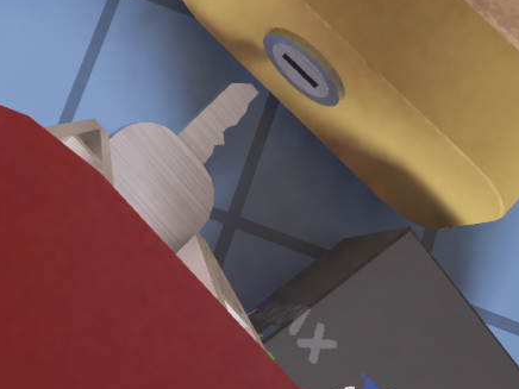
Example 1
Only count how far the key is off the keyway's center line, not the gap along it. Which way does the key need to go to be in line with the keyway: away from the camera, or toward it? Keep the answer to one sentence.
It needs to go toward the camera.
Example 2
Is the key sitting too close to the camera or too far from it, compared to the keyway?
Too far
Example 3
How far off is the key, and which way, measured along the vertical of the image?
4.0 mm toward the top
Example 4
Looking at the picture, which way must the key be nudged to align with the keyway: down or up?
Down
